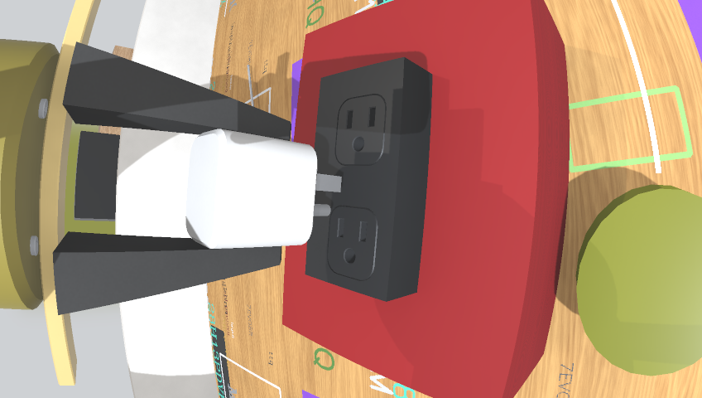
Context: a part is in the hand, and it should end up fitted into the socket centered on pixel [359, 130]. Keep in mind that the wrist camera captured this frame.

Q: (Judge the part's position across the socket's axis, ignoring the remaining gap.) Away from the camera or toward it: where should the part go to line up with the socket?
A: Toward it

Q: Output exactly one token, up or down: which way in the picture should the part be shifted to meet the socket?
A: up

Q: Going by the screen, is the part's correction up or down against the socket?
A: The correction is up on the screen.

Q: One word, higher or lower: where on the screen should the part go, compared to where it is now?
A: higher
